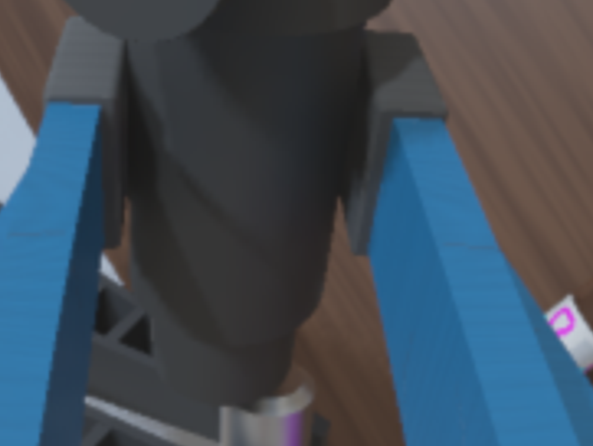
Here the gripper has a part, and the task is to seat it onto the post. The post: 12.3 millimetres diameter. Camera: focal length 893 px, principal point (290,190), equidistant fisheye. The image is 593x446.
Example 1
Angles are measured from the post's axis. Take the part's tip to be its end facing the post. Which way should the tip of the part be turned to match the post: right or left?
Right
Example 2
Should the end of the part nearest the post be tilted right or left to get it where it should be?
right
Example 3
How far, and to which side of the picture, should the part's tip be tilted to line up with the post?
1.8° to the right
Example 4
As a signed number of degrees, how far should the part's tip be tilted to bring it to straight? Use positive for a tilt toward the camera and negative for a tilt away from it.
+10.1°
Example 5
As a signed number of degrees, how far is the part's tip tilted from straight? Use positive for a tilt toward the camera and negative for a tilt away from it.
-10.1°
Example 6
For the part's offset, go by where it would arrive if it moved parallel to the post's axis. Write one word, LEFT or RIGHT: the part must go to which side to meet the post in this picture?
RIGHT
